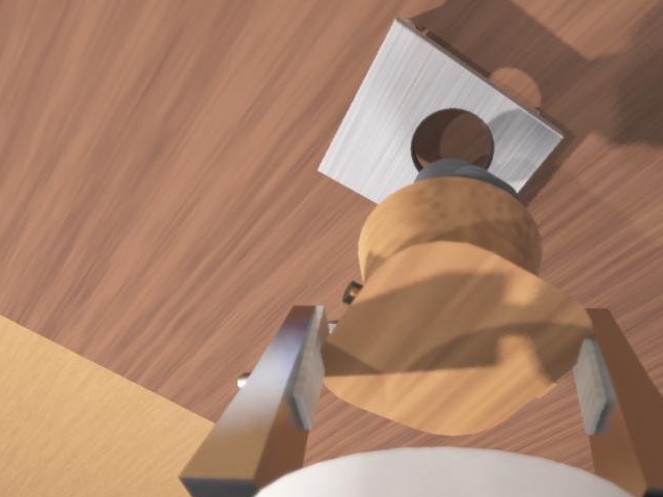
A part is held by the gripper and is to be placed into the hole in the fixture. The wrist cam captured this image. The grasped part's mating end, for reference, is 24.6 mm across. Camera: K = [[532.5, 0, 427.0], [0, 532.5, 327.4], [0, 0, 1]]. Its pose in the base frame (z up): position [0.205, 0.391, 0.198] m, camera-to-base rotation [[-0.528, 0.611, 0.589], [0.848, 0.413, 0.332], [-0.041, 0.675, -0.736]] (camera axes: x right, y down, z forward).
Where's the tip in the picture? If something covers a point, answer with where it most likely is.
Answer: (450,192)

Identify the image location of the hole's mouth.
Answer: (452,150)

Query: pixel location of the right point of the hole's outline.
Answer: (492,150)

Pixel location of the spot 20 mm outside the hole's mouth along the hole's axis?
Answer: (451,178)

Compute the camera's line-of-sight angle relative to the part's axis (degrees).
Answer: 31

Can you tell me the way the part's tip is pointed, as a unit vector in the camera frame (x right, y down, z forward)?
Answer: [0.04, -0.71, 0.70]

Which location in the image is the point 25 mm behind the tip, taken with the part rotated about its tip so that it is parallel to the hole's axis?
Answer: (449,235)

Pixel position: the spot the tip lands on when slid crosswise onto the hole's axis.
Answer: (451,177)

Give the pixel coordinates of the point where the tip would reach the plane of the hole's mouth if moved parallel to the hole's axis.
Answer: (450,165)

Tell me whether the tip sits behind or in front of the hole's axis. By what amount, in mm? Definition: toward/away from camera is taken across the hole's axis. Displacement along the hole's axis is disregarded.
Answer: 5 mm behind

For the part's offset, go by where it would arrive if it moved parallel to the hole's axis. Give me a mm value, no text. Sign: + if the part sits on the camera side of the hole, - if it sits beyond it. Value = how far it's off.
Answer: -5

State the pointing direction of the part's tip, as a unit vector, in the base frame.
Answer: [-0.04, -0.03, -1.00]

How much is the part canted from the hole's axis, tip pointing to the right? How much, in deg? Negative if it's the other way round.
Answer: 0

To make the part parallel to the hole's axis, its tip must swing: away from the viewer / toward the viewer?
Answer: away

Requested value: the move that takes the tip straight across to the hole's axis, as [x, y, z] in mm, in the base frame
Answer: [-4.6, -2.5, 0.0]

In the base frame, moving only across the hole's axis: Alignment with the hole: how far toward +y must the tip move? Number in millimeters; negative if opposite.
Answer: -2

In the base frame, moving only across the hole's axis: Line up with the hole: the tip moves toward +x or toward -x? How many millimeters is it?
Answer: 5 mm -x

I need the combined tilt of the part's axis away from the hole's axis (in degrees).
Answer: 3
